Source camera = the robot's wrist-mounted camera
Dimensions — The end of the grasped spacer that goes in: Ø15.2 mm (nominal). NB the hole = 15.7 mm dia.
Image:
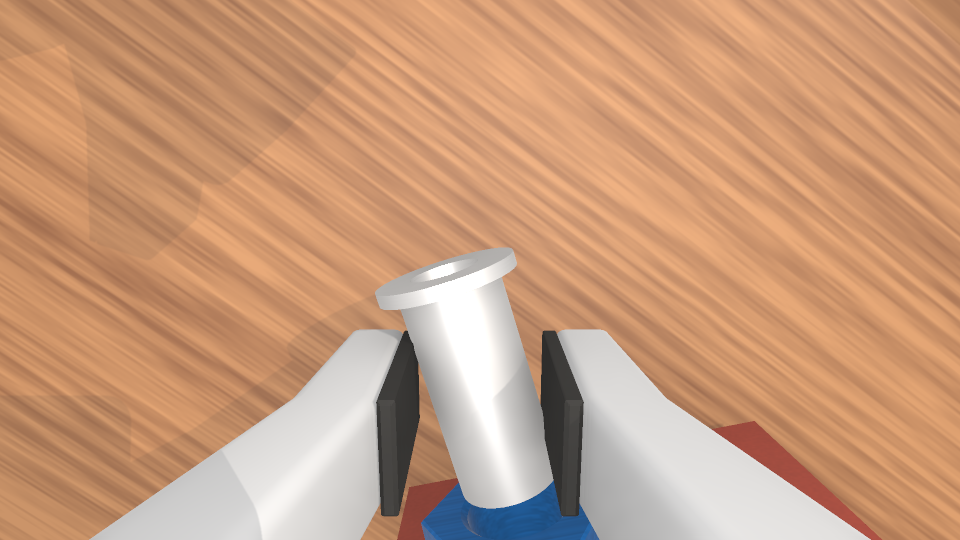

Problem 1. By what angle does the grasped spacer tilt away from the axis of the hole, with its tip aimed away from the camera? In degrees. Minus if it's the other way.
0
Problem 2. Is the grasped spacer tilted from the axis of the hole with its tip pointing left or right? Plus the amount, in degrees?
right, 5°
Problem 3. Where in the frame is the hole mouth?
(516, 502)
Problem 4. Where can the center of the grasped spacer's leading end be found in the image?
(510, 476)
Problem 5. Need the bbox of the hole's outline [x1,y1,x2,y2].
[466, 474, 566, 535]
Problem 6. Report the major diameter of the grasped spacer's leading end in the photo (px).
100 px
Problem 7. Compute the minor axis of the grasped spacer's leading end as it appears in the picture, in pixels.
52 px
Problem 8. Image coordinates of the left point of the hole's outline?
(466, 513)
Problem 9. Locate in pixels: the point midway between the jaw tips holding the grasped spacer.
(480, 374)
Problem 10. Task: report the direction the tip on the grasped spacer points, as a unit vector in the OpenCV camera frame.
[0.29, 0.94, 0.17]
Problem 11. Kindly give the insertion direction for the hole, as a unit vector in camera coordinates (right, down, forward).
[0.21, 0.96, 0.17]
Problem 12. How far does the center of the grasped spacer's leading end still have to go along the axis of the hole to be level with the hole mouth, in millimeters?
4.4 mm
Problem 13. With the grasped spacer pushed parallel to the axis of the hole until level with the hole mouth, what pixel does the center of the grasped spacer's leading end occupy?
(515, 502)
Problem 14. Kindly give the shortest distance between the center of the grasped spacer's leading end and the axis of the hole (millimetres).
0.1 mm
